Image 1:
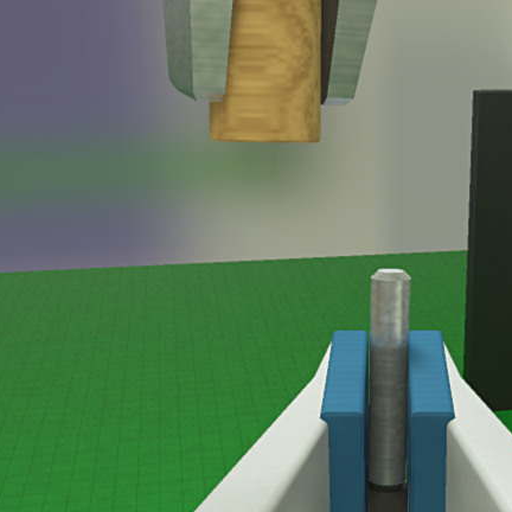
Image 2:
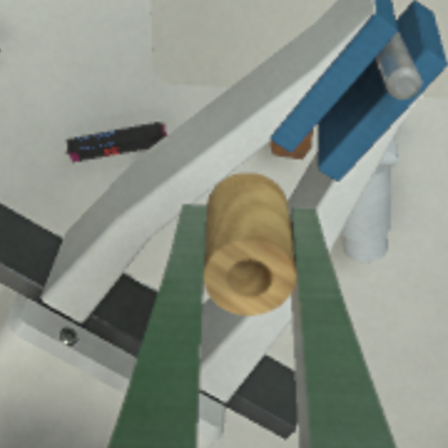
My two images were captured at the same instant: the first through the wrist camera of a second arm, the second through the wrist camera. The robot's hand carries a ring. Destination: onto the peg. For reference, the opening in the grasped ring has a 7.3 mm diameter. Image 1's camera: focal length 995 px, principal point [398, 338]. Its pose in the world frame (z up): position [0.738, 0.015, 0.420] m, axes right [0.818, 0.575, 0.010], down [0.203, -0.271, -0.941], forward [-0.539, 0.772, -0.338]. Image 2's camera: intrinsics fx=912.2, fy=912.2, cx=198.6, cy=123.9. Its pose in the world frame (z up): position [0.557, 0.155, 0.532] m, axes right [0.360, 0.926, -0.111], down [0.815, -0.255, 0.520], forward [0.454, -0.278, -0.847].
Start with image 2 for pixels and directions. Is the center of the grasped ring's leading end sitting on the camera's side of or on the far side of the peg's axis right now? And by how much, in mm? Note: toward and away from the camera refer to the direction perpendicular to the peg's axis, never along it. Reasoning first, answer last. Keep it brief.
Image 2: leading end at [247, 207], peg at [405, 86]
Image 1: leading end at [265, 141], peg at [391, 270]
Let g be the gap along the axis, d the offset away from image 2's camera, and s the offset to the right in image 2
s ≈ -33.2 mm
In image 2 it looks 8.9 mm out along the axis: 0.43 g + 0.88 d + 0.19 s = 8.9
In image 1 it looks 16.8 mm out along the axis: 0.99 g - 0.1 d + 0.11 s = 16.8
Solving: g = 21.4 mm, d = 6.8 mm
So: far side, 6.8 mm
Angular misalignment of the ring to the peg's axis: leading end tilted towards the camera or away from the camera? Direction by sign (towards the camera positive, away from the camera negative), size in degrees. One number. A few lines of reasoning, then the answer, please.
If it were straight, the ring would be seen about 31° from end-on
It's seen about 31° from end-on
Its rear end leans 31 - 31 = 0°
So: 0
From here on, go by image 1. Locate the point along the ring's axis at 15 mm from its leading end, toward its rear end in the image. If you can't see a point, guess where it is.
[264, 23]
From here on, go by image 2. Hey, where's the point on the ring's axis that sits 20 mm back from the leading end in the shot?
[249, 271]
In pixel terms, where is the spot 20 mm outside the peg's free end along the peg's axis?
[425, 132]
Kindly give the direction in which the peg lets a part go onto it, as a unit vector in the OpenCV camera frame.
[0.03, -0.43, 0.90]
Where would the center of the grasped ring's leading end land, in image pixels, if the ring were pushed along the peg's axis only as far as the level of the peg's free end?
[245, 152]
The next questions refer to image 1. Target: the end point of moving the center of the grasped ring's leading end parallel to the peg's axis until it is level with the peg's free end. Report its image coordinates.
[266, 299]
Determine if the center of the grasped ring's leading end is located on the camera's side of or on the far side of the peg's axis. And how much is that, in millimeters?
camera's side, 28.3 mm
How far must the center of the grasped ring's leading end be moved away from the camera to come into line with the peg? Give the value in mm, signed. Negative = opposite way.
28.3
